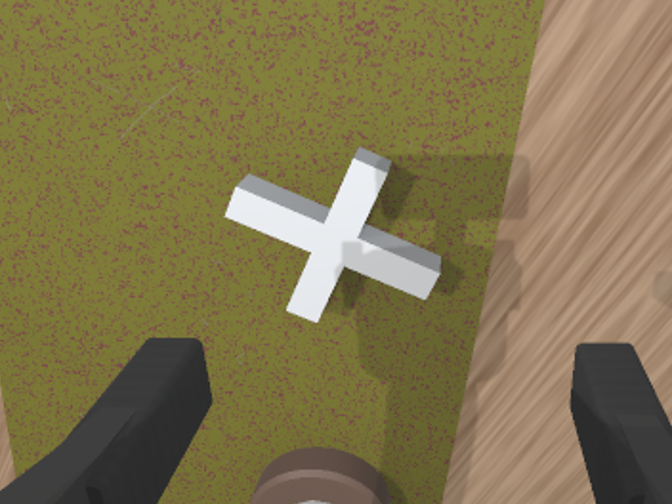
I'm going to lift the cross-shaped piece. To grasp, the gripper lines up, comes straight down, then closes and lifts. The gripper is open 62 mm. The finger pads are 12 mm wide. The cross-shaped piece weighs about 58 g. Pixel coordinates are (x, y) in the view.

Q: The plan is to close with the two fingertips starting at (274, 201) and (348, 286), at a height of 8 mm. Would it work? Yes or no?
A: No
